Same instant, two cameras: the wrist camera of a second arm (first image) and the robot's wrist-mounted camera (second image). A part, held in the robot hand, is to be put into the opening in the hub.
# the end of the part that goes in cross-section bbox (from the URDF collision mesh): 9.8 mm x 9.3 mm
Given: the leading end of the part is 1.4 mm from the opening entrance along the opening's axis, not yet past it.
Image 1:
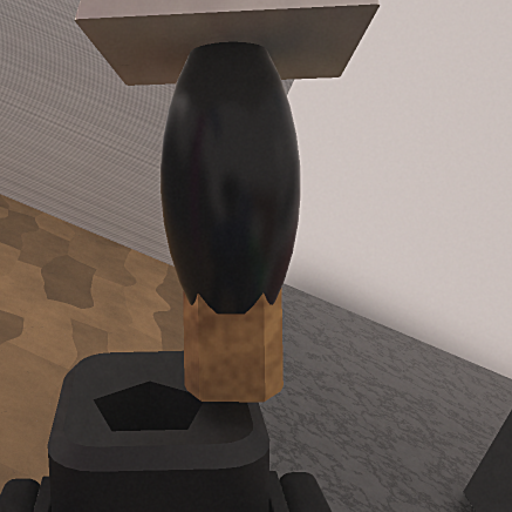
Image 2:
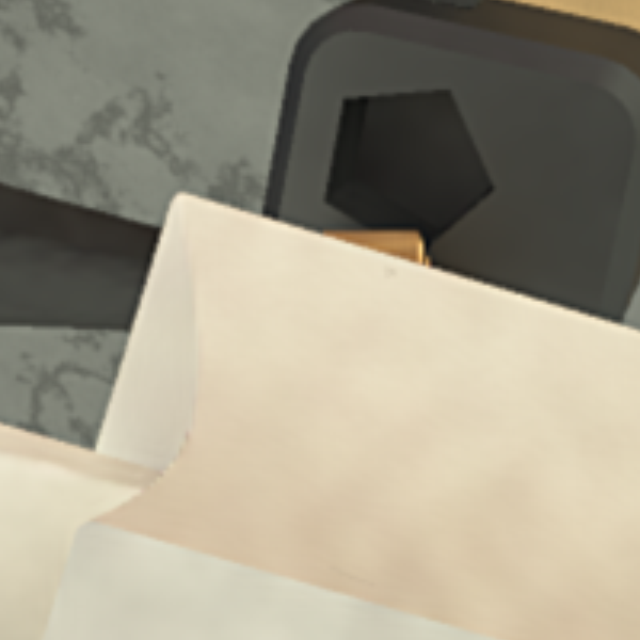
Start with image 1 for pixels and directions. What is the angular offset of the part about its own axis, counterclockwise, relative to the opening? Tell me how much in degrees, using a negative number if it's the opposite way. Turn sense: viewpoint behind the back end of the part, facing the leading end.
-7

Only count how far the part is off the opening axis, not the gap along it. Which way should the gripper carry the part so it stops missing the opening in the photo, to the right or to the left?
It should carry it to the left.

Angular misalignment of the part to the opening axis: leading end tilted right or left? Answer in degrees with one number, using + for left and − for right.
0

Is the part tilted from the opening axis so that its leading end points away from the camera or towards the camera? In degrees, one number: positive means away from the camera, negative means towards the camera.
-14

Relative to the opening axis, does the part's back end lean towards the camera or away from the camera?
Away
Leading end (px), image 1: [233, 393]
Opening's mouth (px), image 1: [149, 406]
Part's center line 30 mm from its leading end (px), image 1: [228, 86]
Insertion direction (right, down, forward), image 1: [0.03, 0.97, 0.23]
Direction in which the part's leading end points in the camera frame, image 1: [0.01, 1.00, -0.02]
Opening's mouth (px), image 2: [405, 167]
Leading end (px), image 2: [371, 291]
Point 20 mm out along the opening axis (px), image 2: [327, 238]
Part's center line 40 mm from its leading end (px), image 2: [380, 562]
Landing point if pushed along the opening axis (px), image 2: [376, 285]
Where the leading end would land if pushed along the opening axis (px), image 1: [233, 406]

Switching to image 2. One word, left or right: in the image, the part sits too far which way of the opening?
left

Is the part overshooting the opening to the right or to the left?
left
